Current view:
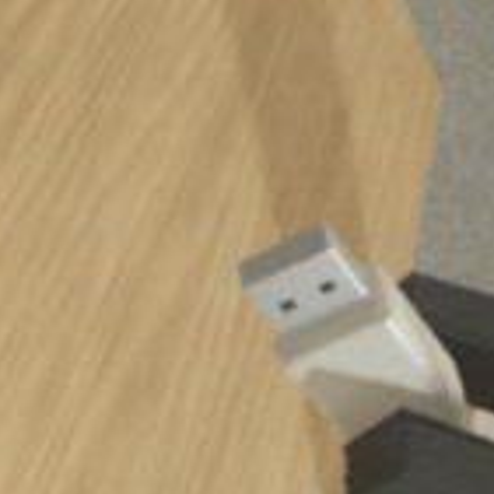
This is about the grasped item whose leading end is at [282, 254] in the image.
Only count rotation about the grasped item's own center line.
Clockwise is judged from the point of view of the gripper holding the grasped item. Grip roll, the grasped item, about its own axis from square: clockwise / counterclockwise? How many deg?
Clockwise, 17°

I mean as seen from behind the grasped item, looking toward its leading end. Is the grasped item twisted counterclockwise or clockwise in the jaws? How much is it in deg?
Clockwise, 17°

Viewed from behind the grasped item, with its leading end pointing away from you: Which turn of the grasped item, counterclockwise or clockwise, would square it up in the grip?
Counterclockwise

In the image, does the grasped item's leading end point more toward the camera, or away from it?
Toward
